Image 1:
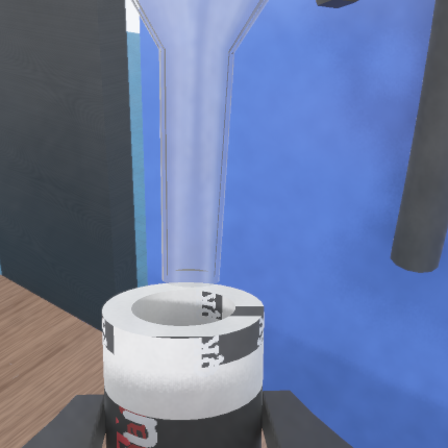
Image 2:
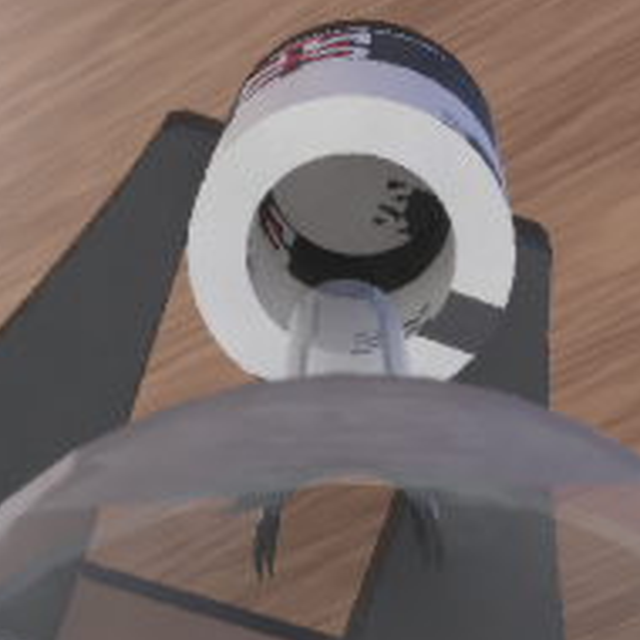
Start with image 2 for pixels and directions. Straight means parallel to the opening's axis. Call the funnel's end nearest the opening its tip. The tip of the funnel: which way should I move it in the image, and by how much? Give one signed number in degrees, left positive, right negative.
-2°
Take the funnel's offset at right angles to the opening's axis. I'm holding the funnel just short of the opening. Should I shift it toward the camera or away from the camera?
I should shift it toward the camera.
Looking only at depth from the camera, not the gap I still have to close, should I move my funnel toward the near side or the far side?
Toward the near side.
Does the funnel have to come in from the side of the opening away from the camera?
Yes
